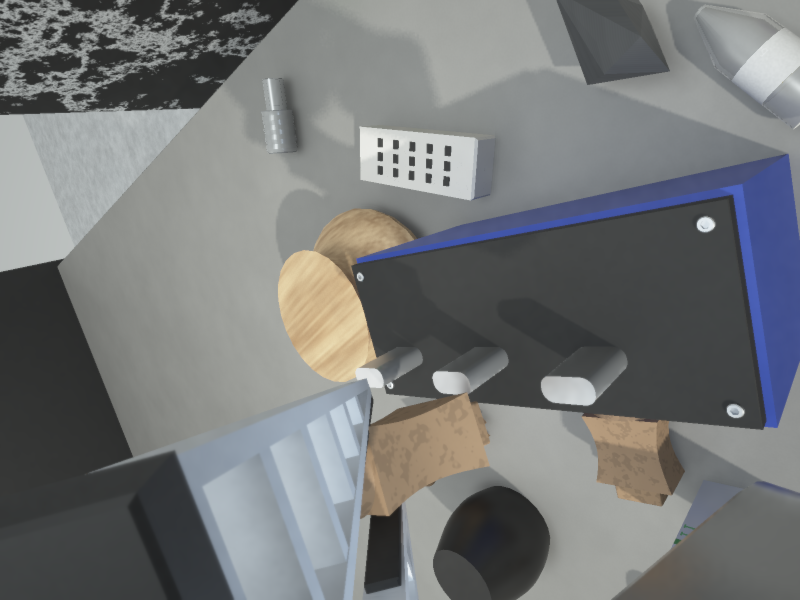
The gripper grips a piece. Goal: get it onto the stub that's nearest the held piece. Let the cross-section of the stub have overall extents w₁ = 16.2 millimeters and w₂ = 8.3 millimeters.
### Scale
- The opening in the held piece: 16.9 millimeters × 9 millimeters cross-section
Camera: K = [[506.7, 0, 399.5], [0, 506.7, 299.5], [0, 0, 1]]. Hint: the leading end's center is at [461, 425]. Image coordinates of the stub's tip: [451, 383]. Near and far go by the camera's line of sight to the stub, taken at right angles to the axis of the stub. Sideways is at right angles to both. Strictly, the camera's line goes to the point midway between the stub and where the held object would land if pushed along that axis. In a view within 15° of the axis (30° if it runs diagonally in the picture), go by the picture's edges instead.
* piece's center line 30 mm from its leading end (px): [388, 454]
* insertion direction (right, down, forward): [0.67, -0.29, 0.69]
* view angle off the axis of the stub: 46°
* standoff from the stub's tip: 9.0 mm
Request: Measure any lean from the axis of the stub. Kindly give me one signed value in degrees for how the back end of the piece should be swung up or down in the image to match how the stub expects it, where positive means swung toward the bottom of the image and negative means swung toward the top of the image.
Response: +12°
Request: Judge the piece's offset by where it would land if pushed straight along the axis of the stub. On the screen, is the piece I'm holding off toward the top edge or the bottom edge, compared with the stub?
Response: bottom
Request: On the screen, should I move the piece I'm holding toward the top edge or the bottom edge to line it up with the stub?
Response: top
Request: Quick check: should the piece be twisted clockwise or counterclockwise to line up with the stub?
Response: clockwise
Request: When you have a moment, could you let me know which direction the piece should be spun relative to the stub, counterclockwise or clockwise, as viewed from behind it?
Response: Clockwise
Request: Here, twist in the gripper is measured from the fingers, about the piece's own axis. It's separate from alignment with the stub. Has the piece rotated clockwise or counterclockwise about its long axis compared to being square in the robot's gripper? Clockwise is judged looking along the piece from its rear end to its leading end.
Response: counterclockwise
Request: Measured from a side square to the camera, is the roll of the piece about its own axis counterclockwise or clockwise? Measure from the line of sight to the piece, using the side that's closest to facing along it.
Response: clockwise
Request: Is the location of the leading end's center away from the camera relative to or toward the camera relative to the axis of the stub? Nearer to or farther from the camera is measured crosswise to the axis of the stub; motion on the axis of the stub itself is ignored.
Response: toward
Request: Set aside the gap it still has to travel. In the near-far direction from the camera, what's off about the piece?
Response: It's too near the camera.
